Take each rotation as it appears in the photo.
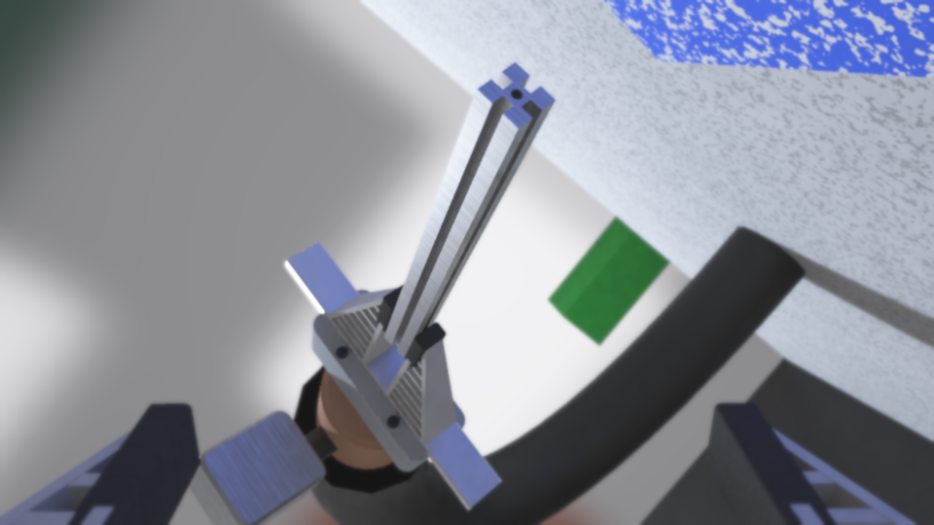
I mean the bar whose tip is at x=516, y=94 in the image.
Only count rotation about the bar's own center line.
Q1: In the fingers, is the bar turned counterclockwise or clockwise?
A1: Counterclockwise
